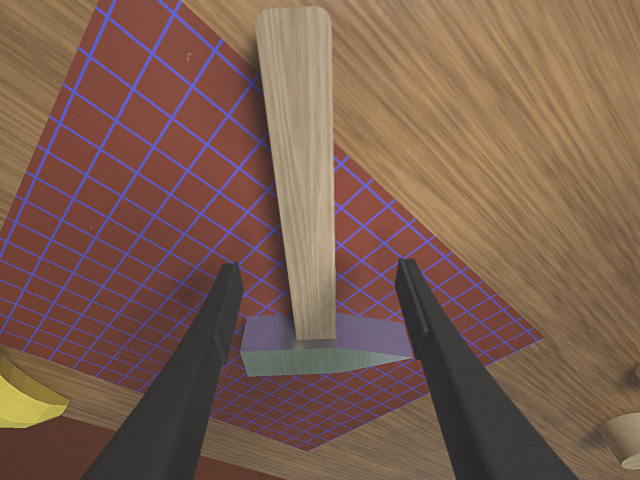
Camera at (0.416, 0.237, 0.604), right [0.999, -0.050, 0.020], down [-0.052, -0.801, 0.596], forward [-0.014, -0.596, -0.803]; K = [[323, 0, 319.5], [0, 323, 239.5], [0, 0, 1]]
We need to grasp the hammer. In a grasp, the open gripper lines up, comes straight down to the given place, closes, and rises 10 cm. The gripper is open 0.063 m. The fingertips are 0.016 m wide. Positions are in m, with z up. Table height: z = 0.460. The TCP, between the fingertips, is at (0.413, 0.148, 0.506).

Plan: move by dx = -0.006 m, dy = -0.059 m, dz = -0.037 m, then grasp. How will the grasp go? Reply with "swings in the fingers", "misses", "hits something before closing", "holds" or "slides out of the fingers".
holds

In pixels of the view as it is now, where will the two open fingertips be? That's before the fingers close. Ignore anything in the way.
(260, 305) and (364, 302)

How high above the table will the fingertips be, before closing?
0.009 m
